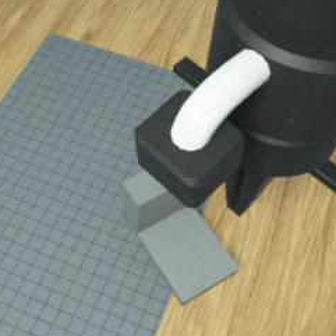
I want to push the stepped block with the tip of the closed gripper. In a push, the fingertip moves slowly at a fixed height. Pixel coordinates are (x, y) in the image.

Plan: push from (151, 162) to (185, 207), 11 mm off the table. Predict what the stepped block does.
It slides, and turns clockwise by about 30° (seen from above).

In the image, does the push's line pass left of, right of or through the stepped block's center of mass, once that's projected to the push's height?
Right of it

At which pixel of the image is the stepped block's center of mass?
(167, 214)

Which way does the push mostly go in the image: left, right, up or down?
down
